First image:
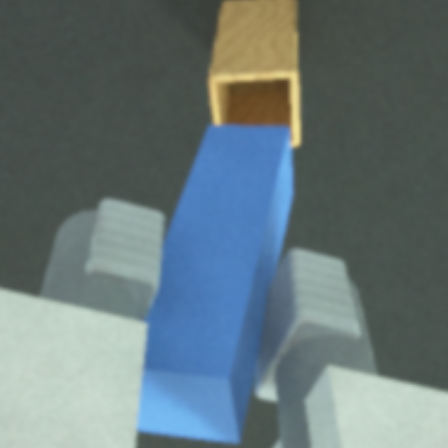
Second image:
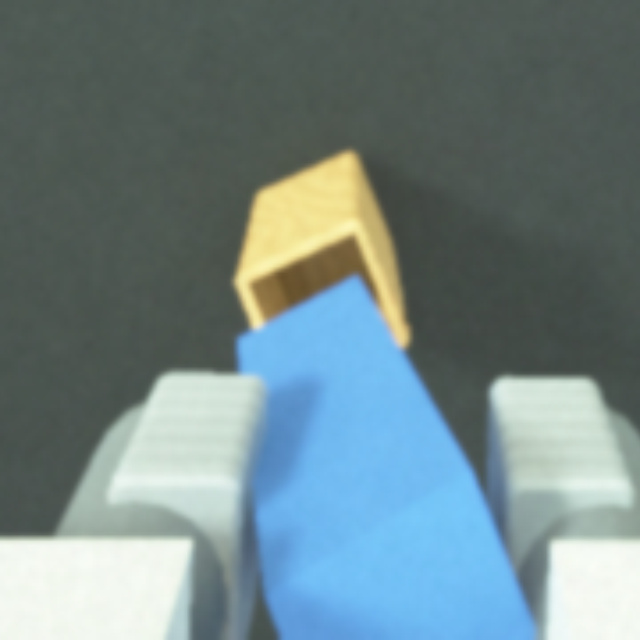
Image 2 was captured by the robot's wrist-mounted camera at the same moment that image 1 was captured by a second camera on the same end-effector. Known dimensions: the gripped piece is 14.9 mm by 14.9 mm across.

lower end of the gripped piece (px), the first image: [252, 159]
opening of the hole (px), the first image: [255, 113]
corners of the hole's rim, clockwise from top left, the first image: [214, 81], [290, 77], [293, 142], [222, 145]
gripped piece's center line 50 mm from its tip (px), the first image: [189, 373]
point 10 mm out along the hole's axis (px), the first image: [253, 138]
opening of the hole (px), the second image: [323, 311]
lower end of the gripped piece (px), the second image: [322, 368]
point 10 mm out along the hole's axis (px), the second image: [322, 342]
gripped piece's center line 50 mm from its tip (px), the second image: [399, 597]
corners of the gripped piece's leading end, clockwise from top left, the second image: [237, 339], [357, 275], [406, 397], [286, 466]
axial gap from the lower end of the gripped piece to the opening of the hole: 17.2 mm
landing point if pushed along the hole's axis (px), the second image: [323, 311]
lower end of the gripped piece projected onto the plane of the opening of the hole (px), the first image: [255, 112]
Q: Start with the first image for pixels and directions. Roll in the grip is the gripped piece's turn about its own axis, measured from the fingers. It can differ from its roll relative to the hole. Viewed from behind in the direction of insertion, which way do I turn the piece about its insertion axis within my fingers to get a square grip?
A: Clockwise
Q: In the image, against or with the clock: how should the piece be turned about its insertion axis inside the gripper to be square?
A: with the clock
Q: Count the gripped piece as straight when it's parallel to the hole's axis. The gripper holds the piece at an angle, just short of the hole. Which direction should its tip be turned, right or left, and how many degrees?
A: Left, 8 degrees
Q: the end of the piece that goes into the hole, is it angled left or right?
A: right
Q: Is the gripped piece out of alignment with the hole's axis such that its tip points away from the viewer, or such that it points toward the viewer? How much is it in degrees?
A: toward, 4°
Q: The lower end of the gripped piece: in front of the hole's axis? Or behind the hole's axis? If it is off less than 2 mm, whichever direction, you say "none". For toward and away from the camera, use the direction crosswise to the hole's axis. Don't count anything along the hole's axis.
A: none
